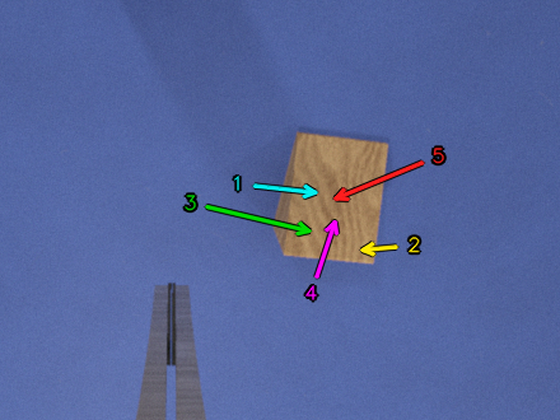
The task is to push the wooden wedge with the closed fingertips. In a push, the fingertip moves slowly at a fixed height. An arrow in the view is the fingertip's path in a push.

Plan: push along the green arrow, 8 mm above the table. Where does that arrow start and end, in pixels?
From (207, 206) to (308, 230)

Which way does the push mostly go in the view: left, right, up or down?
right

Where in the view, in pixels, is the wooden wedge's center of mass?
(328, 207)

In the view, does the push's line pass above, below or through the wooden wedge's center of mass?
Below it

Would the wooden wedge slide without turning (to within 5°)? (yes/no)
no
